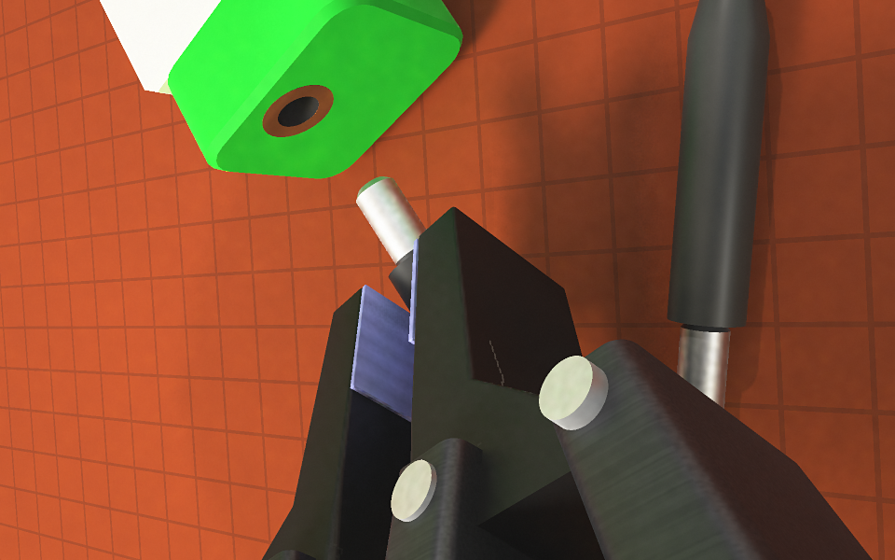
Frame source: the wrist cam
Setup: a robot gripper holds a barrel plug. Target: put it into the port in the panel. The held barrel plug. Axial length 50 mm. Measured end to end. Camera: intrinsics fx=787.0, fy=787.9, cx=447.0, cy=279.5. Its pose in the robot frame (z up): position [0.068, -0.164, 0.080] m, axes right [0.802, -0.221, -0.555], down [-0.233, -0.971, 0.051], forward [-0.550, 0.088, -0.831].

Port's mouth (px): x=298, y=111
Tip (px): x=371, y=185
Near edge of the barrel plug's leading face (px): x=369, y=181
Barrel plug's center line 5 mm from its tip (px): x=392, y=218
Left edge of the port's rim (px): x=278, y=122
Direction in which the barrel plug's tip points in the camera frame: [-0.54, -0.83, 0.14]
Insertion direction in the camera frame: [-0.49, -0.83, 0.28]
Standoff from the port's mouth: 13.7 mm
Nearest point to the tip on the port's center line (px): x=346, y=197
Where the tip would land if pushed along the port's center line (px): x=322, y=101
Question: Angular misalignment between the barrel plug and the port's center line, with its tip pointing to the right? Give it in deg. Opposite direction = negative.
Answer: -3
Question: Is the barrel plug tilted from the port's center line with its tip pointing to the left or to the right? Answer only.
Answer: Left
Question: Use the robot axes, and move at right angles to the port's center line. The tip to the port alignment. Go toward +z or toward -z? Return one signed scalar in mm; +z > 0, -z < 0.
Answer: 2.3
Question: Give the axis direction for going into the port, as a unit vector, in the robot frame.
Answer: [-0.35, 0.94, 0.00]
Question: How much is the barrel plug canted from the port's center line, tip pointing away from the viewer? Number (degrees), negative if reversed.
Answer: -8
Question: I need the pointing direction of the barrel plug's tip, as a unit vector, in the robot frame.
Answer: [-0.32, 0.94, 0.14]
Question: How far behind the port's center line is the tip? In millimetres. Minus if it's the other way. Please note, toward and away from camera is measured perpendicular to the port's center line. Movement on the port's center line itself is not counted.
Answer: 0.6
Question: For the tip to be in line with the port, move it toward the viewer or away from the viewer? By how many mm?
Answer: 0.6 mm toward
